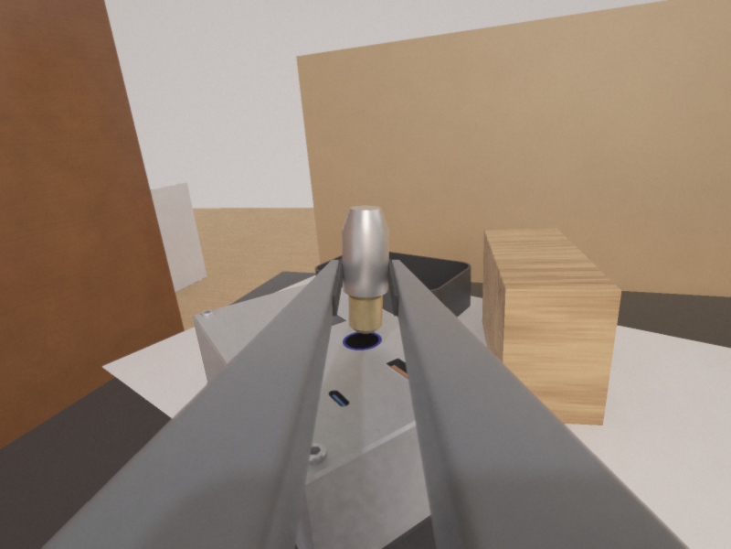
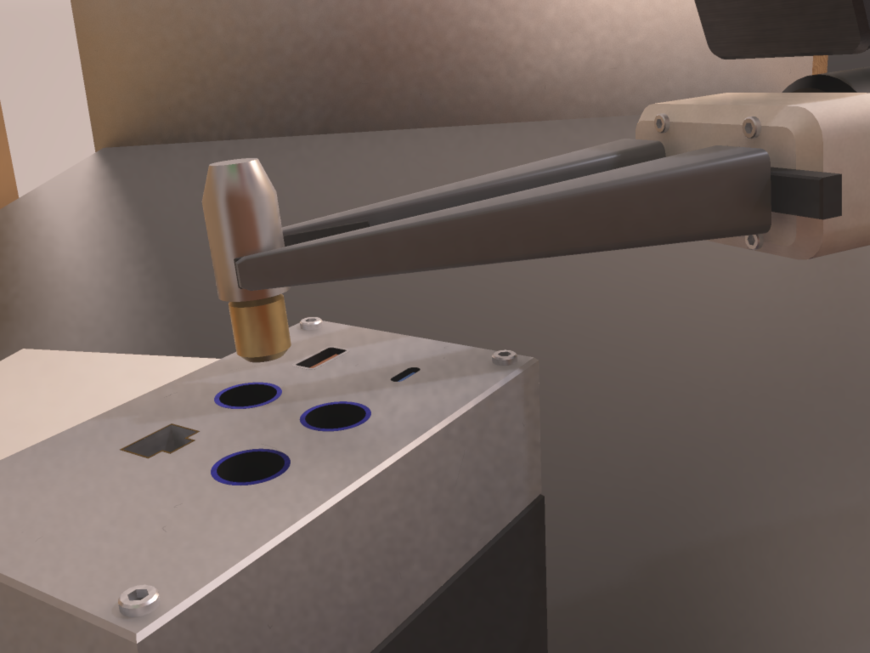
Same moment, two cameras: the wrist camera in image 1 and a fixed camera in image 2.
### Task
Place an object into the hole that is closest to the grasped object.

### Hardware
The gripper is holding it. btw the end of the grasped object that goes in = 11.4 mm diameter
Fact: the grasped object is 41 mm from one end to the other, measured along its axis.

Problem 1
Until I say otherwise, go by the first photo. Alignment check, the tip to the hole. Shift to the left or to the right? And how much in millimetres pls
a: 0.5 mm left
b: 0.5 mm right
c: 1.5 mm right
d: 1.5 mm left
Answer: d

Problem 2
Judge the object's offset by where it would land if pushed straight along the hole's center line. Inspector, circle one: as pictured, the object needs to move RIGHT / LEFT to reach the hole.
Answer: Left

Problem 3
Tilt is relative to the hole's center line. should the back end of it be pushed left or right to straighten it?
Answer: left

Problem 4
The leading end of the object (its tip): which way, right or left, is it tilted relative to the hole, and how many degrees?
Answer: Left, 4°
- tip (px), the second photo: (265, 356)
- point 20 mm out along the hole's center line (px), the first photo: (357, 288)

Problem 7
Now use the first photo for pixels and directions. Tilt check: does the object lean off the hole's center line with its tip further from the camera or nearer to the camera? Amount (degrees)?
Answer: 1 deg nearer
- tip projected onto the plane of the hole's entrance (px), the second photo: (268, 387)
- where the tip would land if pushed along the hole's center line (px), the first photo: (367, 346)
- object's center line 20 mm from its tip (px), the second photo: (250, 263)
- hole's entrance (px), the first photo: (362, 340)
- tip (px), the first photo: (365, 328)
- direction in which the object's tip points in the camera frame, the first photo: [0.00, 0.95, 0.31]
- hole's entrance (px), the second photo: (248, 395)

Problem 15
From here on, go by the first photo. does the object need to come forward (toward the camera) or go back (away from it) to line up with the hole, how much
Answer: back, 5.0 mm

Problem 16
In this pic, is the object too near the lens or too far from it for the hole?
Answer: Too near
